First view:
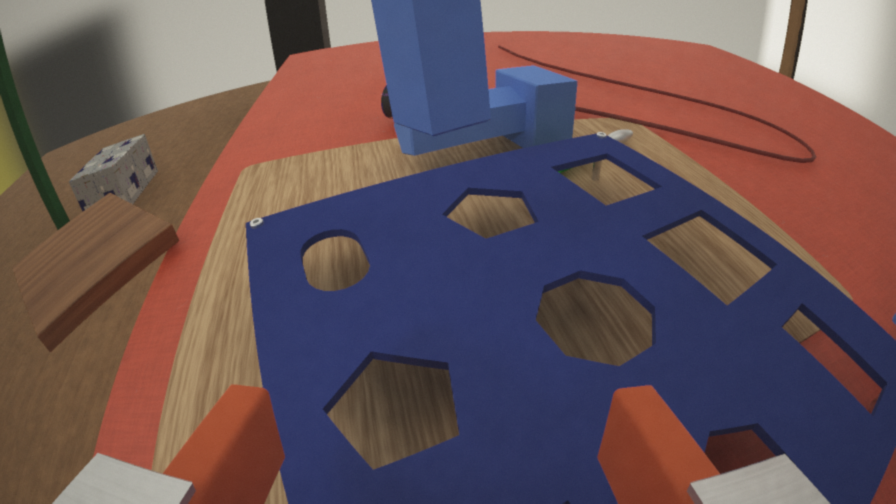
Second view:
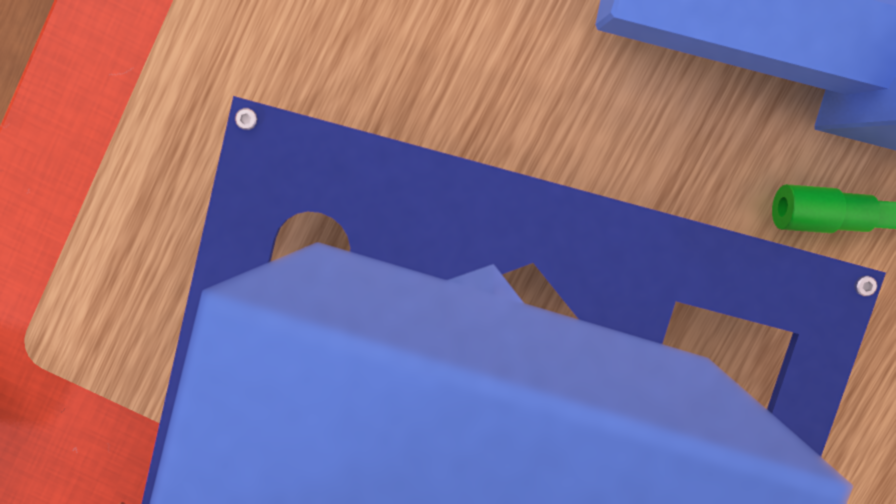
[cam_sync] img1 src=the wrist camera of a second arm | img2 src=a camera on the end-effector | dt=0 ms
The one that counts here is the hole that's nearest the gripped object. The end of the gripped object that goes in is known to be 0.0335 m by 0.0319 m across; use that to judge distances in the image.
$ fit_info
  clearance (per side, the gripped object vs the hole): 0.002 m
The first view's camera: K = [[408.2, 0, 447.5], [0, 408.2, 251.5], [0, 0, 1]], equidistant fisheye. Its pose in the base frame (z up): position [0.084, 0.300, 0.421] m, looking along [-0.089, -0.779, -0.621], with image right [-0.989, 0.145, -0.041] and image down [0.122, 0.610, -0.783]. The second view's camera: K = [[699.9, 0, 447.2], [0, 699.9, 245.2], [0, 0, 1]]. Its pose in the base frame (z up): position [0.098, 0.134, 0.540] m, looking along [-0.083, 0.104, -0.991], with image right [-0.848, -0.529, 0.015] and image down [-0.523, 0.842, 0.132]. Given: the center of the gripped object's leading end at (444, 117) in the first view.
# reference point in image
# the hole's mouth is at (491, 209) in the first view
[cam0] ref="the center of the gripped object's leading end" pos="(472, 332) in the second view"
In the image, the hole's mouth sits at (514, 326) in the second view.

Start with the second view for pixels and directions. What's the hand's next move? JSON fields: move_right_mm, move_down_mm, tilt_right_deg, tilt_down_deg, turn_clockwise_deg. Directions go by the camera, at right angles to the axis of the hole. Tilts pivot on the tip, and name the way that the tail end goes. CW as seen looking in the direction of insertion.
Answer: {"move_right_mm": 14.9, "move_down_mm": 8.8, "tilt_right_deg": 5, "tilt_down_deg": 1, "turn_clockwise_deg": -1}
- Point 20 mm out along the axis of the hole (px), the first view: (492, 164)
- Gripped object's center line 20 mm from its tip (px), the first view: (437, 62)
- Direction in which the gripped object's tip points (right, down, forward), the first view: [0.12, 0.76, 0.64]
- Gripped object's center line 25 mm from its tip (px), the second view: (469, 360)
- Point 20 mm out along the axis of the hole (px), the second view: (523, 344)
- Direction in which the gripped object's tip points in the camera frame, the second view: [0.06, -0.11, 0.99]
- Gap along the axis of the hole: 40.7 mm
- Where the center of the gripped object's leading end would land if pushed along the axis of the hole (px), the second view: (466, 297)
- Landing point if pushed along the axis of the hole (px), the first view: (449, 214)
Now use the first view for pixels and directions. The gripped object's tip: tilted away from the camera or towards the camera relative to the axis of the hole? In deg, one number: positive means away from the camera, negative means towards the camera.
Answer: 2
